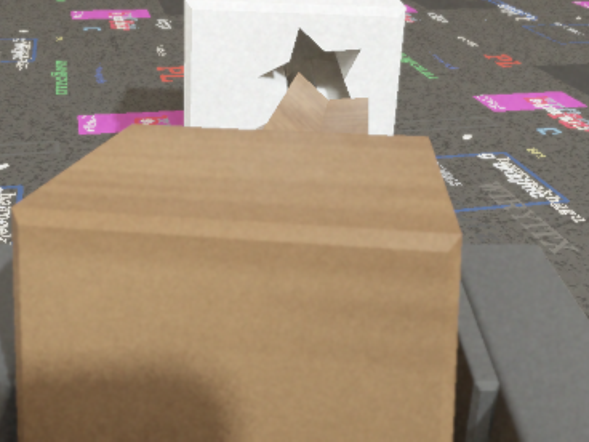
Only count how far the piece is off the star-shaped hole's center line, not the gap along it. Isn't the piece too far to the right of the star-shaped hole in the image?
No
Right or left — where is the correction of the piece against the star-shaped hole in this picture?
Right
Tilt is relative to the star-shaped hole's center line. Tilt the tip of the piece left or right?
Left
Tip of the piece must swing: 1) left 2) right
1
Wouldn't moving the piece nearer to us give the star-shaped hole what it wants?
Yes
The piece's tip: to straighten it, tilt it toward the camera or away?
Toward, by 12°.
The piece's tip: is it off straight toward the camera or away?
Away, by 12°.
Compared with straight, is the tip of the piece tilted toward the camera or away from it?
The tip is tilted 12° away from the camera.
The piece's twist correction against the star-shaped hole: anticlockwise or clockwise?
The twist correction is clockwise.
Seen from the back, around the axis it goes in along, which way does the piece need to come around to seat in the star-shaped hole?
Clockwise
